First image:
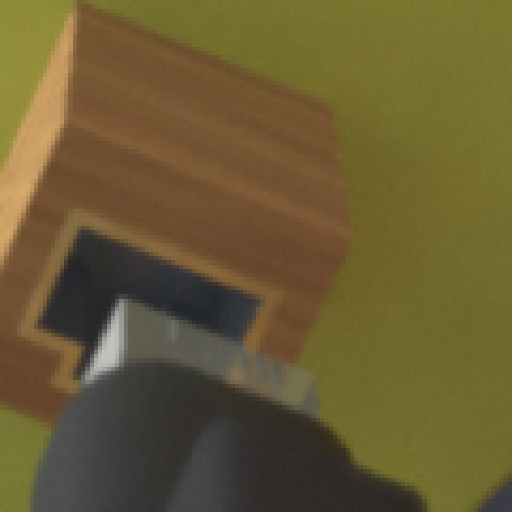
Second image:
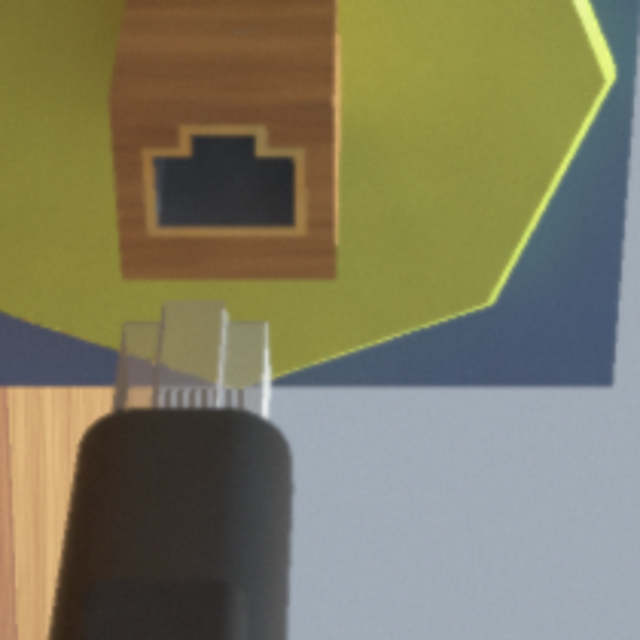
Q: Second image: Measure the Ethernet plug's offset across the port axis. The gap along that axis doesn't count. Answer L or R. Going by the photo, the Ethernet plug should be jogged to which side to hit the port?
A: R

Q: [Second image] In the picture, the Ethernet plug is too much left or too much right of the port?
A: Too much left

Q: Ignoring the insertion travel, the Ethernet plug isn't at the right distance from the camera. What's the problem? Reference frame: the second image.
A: It's too far from the camera.
